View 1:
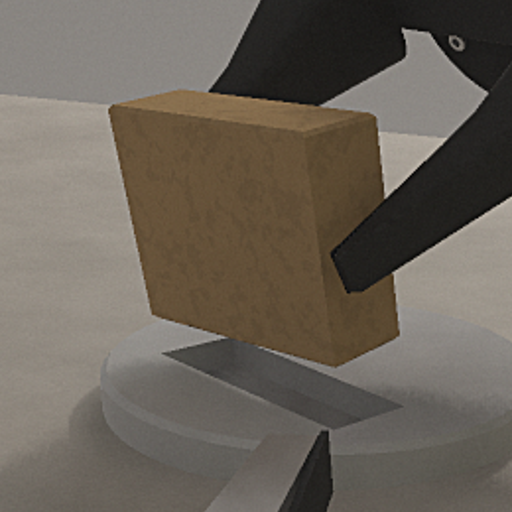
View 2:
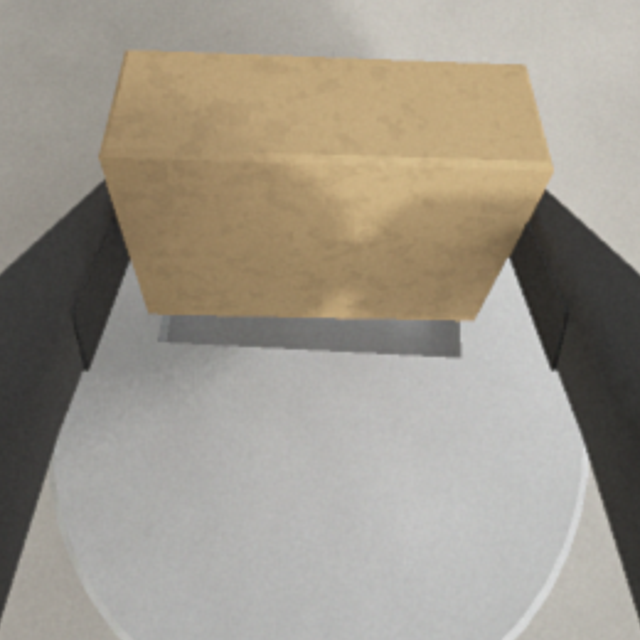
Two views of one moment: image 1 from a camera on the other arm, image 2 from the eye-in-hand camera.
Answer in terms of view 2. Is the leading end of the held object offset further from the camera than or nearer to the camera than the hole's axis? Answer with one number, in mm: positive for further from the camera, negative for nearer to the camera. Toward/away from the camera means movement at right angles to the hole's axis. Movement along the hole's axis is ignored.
1.2

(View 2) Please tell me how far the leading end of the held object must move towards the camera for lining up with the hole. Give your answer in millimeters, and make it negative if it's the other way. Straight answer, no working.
1.2

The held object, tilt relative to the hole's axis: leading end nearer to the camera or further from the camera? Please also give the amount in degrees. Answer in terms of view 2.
nearer, 6.8°

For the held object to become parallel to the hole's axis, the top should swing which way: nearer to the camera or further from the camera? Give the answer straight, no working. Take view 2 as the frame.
nearer

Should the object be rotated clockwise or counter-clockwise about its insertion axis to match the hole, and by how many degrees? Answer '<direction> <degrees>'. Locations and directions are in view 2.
clockwise 3.1

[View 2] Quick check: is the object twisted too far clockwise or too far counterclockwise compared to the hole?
counterclockwise

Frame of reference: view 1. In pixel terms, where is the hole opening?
(278, 379)

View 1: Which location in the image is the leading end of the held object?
(272, 328)

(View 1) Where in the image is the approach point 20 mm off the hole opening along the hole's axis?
(277, 293)

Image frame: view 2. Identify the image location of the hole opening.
(311, 299)

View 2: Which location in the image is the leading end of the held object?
(313, 271)

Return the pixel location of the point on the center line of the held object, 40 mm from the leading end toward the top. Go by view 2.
(326, 137)

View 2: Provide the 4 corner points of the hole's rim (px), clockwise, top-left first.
(174, 245), (456, 259), (461, 358), (157, 342)

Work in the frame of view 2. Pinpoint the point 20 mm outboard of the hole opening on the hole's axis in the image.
(309, 261)

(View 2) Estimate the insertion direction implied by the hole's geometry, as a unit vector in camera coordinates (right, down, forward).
[0.01, 0.52, 0.85]

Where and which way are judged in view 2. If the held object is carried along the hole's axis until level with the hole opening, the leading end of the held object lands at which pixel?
(313, 293)

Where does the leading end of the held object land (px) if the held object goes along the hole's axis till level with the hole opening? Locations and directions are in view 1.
(273, 379)
